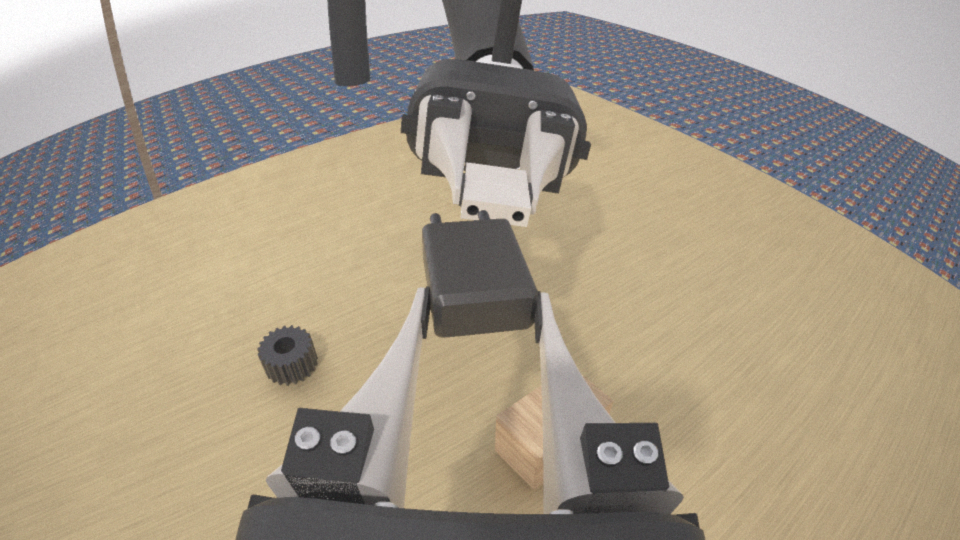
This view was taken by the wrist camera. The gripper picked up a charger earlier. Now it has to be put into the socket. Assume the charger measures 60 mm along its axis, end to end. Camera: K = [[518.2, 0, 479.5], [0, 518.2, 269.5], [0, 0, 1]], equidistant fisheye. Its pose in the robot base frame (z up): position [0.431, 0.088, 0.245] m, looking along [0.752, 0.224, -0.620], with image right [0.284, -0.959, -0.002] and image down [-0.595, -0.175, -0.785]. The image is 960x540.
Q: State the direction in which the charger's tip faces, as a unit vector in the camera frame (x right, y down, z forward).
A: [-0.17, -0.60, 0.78]

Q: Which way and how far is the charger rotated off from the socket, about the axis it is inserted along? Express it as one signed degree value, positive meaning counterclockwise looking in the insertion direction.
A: +6°

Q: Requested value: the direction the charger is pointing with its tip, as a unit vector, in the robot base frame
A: [0.89, 0.45, -0.01]

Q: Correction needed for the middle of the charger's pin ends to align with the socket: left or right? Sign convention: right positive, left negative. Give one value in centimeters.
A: 1.5

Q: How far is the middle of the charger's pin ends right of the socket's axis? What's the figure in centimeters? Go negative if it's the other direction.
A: -1.5

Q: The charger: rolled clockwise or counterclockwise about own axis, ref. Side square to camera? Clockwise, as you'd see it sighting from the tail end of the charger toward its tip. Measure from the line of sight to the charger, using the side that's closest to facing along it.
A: clockwise

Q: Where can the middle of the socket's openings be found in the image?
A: [495, 213]

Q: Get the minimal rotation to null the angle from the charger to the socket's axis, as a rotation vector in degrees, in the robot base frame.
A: [-1, 1, -11]

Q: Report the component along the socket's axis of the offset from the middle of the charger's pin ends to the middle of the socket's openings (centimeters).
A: 0.9 cm

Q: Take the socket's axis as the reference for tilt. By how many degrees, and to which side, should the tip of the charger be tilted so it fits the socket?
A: 11° to the right

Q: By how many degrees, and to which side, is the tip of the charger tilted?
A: 11° to the left

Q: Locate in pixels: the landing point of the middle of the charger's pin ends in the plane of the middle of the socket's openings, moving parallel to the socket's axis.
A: [460, 204]

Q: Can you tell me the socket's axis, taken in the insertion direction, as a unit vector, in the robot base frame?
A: [0.96, 0.27, -0.04]

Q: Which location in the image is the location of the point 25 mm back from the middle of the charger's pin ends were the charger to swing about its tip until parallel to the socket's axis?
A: [455, 251]

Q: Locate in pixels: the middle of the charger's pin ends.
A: [459, 215]

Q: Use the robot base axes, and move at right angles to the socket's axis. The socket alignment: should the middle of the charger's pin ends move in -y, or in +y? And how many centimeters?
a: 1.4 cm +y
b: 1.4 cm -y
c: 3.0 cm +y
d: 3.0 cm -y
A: b

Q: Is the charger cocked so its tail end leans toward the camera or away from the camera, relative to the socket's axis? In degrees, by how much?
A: away, 1°

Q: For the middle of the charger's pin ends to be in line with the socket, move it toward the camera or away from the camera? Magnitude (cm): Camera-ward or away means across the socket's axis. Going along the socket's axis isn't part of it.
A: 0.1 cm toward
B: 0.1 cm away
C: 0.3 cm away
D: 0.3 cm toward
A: C

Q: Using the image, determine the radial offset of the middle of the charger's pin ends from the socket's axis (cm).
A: 1.5 cm

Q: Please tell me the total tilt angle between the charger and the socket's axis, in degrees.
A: 11°
